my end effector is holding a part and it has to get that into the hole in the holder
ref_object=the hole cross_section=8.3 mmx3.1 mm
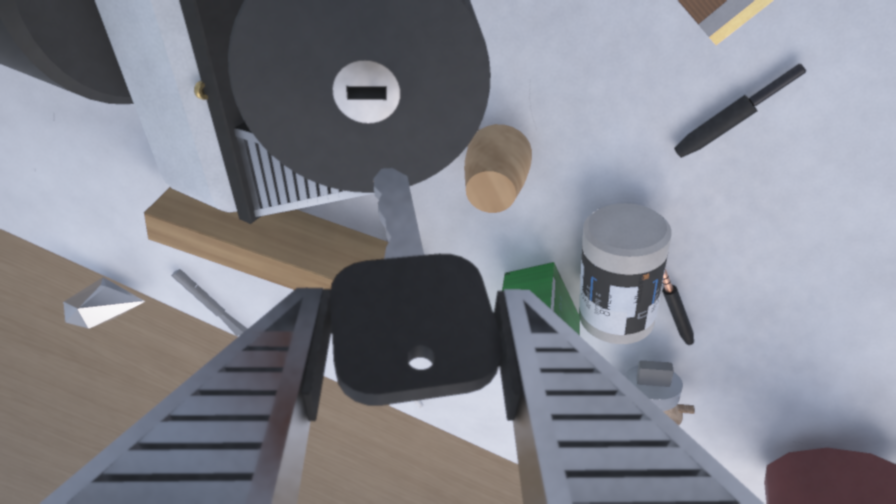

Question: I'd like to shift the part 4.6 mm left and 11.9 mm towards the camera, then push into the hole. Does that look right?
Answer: No. Tilt the part's rear end 6° left and 4° towards the camera, pivoting on its tip. Then make that move, and slide it straight in.
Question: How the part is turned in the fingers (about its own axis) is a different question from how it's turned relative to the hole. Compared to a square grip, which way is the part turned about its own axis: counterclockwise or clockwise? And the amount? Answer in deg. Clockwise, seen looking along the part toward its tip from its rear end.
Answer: Clockwise, 1°
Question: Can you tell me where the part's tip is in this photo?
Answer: (387,173)
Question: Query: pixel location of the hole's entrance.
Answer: (366,92)
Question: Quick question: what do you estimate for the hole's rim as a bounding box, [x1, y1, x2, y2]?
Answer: [345, 85, 387, 100]
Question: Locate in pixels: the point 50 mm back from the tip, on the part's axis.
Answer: (425,389)
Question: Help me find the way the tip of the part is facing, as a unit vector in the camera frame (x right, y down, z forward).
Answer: [-0.18, -0.72, 0.67]
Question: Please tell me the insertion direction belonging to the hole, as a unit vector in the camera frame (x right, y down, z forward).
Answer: [-0.08, -0.68, 0.73]
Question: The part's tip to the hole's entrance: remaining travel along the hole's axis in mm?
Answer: 11.5 mm
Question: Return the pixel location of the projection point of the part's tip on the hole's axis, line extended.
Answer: (365,120)
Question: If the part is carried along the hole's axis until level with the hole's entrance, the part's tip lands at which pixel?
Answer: (386,144)
